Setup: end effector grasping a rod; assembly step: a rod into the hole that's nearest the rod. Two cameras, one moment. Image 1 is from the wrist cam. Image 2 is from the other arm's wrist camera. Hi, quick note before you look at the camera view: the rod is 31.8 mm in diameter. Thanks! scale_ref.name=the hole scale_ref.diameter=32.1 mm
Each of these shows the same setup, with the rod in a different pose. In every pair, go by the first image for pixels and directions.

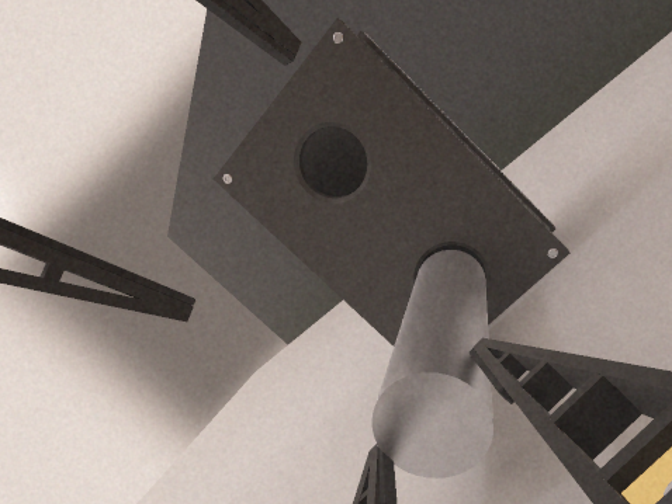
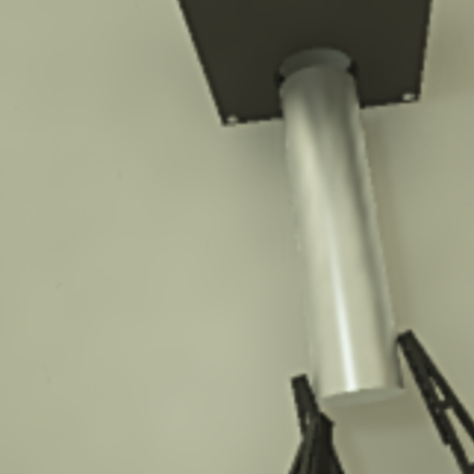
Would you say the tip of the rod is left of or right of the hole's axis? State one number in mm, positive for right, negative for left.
0
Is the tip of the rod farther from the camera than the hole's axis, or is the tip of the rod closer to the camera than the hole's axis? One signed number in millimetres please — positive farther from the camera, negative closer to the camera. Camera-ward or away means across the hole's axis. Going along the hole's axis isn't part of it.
0
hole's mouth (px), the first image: [451, 279]
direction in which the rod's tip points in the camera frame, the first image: [0.16, -0.36, 0.92]

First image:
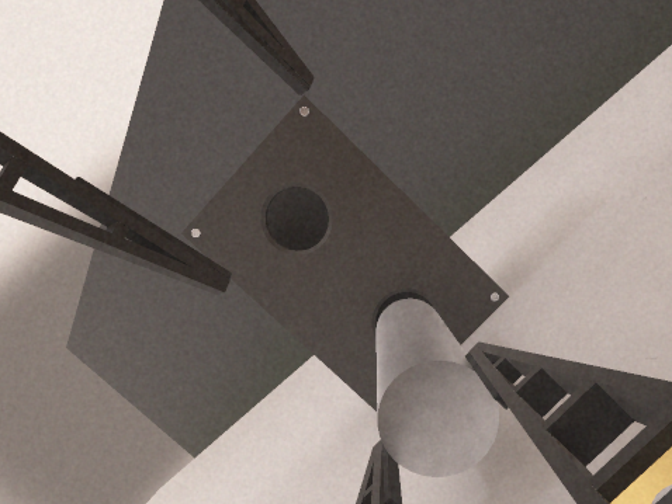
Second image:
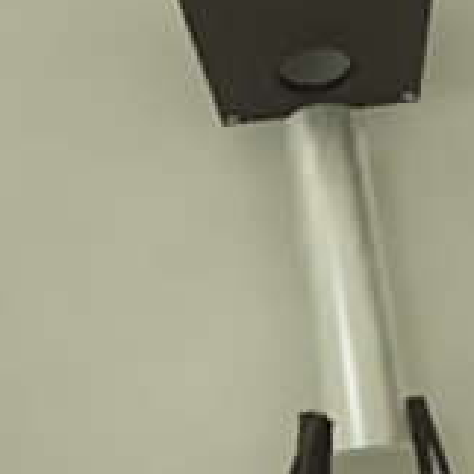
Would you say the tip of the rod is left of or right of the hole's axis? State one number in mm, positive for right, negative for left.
0
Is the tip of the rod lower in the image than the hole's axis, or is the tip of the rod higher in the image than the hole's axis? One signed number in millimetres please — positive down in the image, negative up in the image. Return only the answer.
0
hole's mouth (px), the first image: [406, 323]
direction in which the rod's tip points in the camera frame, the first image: [0.00, -0.17, 0.99]

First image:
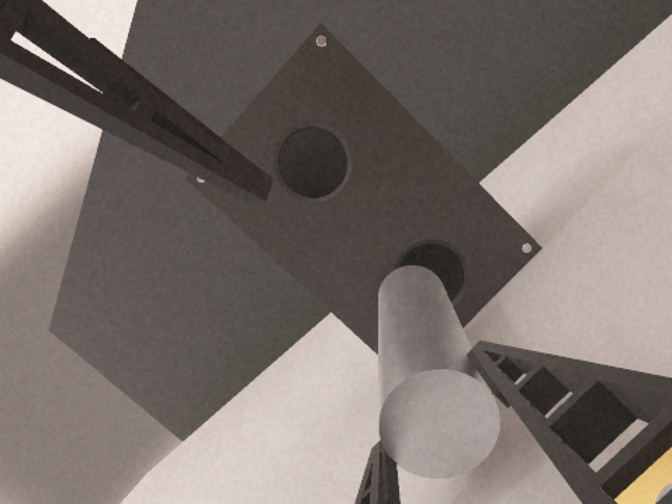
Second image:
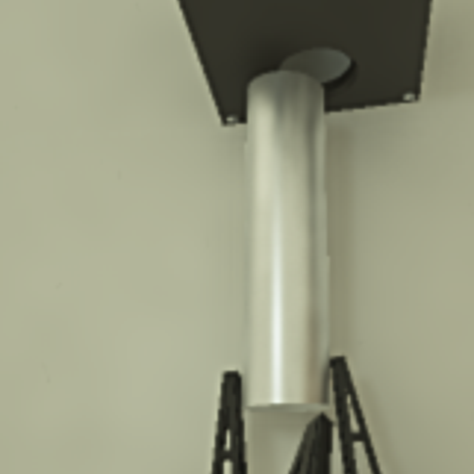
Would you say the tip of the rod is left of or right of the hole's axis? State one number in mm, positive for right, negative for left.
-10
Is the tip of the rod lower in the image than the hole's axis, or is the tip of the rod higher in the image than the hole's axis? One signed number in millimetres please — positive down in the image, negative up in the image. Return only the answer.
9
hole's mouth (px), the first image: [431, 277]
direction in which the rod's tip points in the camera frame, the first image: [0.00, -0.30, 0.95]

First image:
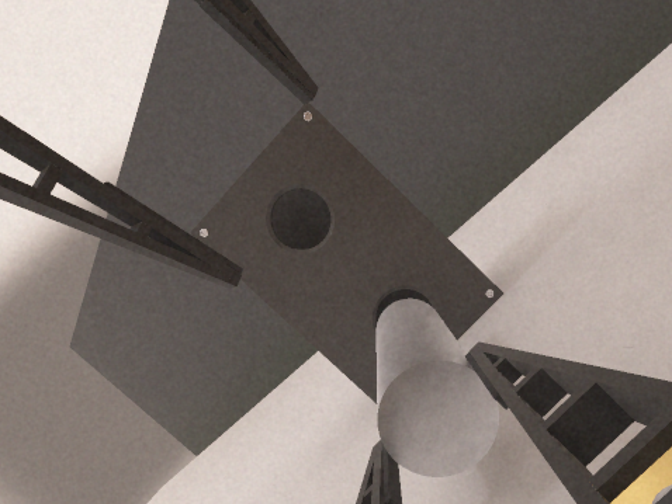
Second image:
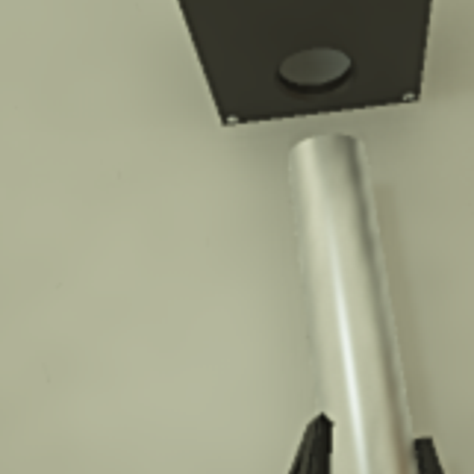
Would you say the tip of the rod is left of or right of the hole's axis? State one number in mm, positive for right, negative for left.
0
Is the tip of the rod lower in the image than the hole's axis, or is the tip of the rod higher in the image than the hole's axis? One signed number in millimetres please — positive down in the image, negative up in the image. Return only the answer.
0
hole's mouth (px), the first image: [405, 318]
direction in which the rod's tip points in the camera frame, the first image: [0.00, -0.17, 0.99]

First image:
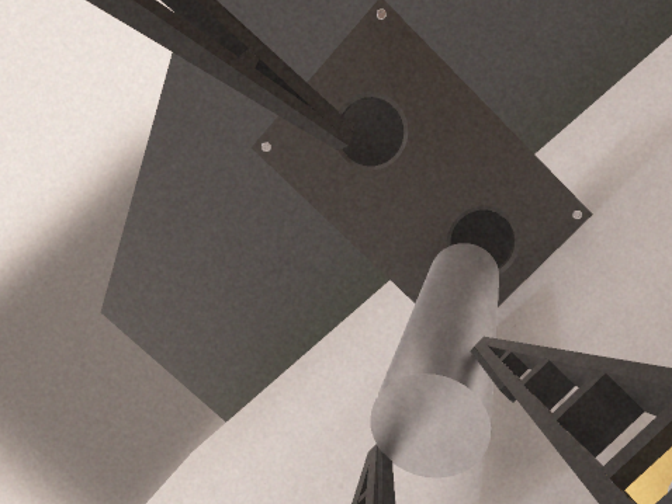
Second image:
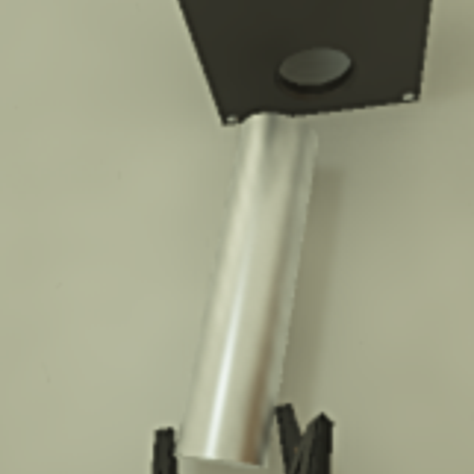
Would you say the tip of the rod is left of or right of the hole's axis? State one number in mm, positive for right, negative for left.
-12
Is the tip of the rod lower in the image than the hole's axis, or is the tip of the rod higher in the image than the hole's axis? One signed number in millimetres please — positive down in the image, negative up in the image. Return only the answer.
14
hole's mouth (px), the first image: [483, 242]
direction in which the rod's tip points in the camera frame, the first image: [0.21, -0.38, 0.90]

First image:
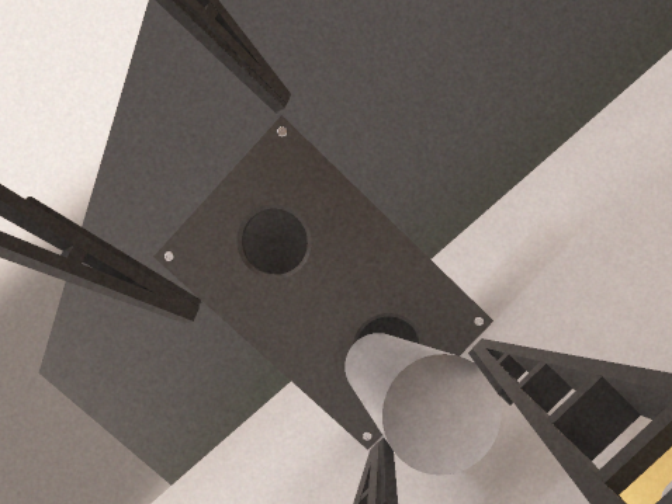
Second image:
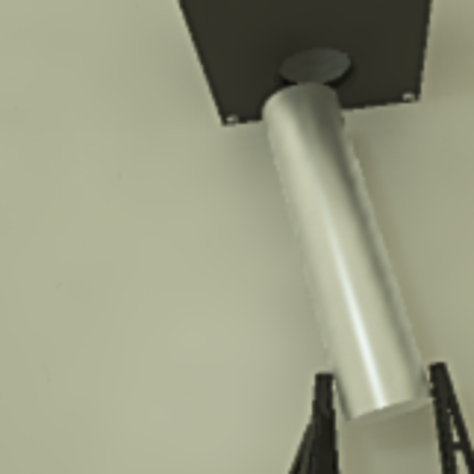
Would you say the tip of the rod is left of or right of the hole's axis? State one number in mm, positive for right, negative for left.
-6
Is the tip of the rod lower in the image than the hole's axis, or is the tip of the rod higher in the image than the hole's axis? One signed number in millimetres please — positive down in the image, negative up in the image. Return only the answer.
6
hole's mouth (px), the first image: [388, 348]
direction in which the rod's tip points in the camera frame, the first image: [-0.12, -0.03, 0.99]
